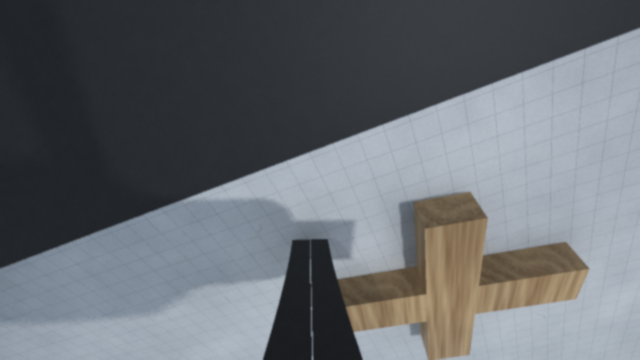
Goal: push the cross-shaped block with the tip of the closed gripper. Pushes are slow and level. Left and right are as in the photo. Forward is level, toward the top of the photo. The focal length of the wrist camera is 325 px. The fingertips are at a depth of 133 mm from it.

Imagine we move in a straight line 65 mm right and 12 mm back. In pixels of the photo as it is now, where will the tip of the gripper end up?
(459, 260)

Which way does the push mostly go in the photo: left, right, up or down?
right

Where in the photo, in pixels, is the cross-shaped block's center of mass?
(445, 290)

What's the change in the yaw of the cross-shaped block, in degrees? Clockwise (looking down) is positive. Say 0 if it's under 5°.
24
